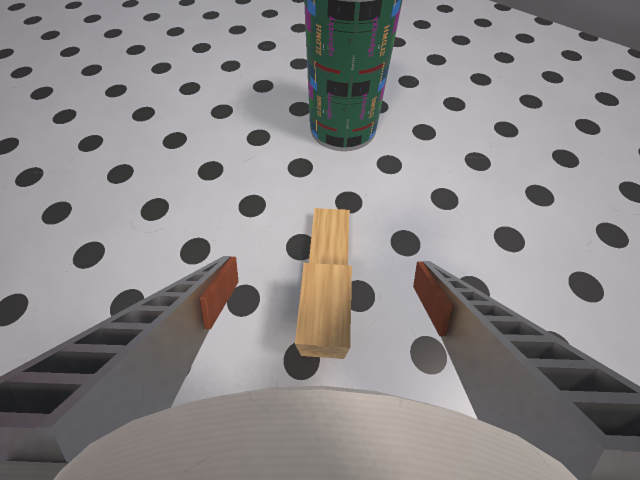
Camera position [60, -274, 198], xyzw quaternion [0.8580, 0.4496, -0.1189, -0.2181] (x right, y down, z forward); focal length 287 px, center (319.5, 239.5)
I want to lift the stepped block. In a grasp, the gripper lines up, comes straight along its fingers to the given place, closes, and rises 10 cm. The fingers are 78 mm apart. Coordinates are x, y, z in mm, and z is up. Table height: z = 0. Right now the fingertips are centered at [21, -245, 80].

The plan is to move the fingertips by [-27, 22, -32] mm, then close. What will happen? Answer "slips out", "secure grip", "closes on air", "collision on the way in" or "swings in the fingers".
closes on air

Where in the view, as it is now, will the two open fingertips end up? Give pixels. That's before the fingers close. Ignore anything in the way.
[263, 237] and [394, 240]

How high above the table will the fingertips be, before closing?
48 mm

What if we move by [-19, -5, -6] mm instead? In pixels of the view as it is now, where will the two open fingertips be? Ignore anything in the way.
[213, 250] and [375, 253]

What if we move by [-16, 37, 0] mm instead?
[290, 206] and [447, 209]

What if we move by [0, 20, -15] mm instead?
[281, 259] and [435, 263]
